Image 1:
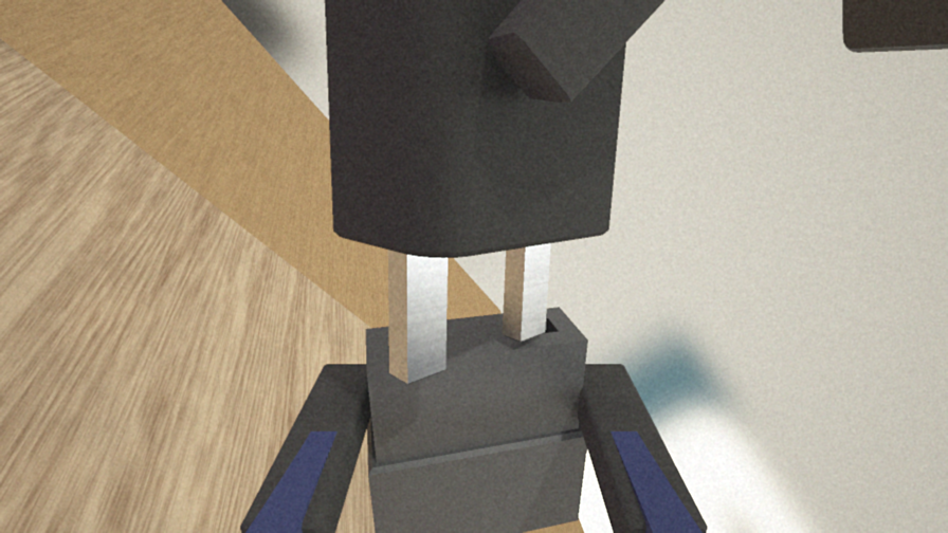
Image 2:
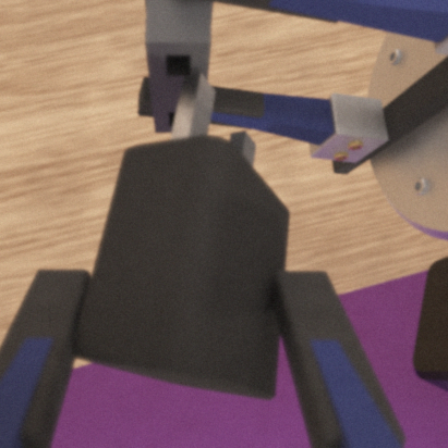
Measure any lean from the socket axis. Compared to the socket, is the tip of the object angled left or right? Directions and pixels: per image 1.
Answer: Left.
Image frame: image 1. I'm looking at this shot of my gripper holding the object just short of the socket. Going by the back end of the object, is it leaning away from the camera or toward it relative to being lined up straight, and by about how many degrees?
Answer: Away from the camera, 10°
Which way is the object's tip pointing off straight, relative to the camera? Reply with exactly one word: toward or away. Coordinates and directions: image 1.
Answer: toward
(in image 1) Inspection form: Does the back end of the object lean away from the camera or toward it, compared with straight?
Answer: The back end leans 10° away from the camera.
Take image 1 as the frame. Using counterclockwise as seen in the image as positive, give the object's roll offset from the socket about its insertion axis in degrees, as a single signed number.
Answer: 31
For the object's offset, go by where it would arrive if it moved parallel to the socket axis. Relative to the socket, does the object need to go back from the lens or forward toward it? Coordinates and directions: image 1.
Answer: Back from the lens, 10 mm.
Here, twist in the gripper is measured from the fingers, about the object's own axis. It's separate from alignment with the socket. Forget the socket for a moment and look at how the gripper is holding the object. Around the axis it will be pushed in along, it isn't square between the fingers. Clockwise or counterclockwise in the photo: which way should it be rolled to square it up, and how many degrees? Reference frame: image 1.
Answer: clockwise, 31 degrees
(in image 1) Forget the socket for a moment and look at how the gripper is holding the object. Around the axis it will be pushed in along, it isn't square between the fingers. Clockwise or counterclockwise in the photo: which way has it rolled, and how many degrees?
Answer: counterclockwise, 31 degrees
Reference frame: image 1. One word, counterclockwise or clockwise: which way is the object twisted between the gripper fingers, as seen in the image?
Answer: counterclockwise
